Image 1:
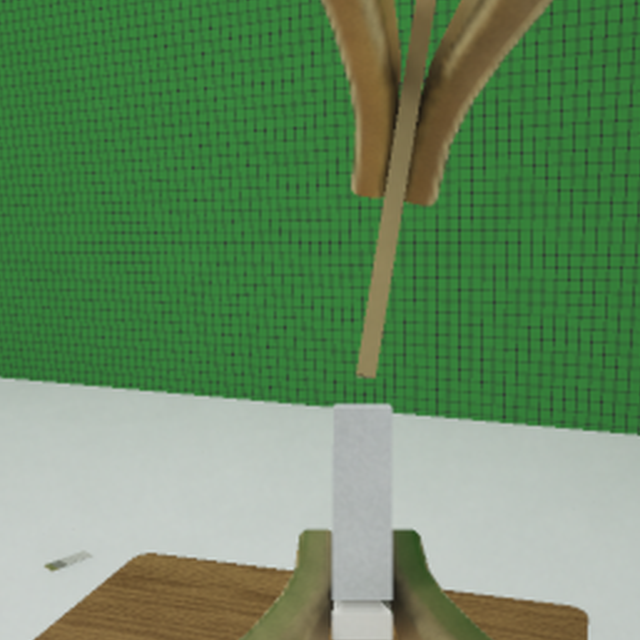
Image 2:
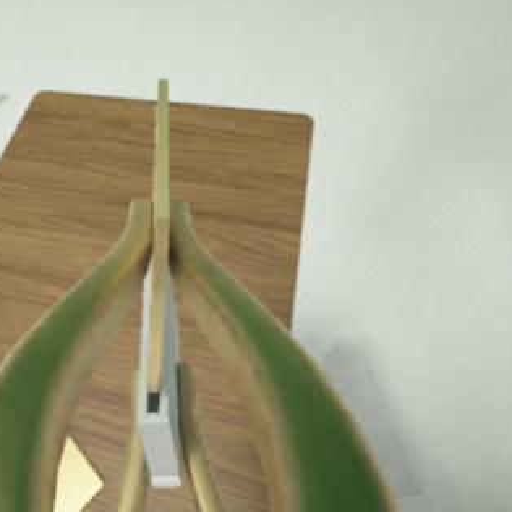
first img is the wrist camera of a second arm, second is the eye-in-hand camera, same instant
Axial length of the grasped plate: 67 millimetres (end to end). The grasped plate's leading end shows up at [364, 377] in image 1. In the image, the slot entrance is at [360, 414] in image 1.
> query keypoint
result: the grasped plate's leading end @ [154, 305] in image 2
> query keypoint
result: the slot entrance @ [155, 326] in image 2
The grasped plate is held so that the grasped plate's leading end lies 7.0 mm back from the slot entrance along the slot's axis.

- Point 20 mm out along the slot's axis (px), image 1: [360, 306]
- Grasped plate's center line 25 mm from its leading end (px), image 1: [385, 244]
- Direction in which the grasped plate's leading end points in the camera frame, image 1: [-0.16, 0.99, 0.02]
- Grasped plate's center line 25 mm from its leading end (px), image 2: [157, 251]
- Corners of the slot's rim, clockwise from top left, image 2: [151, 263], [161, 262], [159, 412], [146, 413]
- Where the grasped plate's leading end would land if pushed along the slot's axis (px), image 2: [157, 320]
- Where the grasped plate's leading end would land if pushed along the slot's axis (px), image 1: [364, 415]
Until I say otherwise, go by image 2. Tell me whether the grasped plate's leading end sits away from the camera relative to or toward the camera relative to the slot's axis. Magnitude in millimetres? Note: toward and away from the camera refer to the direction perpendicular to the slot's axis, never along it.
Away, 2.3 mm
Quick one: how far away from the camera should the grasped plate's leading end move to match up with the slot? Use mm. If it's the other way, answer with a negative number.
-2.3
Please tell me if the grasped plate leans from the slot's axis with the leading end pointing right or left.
Left
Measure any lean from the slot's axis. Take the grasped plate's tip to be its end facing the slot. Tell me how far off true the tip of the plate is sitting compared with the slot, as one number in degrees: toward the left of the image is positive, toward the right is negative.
8°
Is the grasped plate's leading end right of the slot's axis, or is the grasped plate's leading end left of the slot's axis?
Right
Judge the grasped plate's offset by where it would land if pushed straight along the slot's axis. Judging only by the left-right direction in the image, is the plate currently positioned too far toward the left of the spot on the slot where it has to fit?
No
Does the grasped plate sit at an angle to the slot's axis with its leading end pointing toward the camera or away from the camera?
Away
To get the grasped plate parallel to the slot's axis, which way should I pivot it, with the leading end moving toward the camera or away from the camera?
Toward
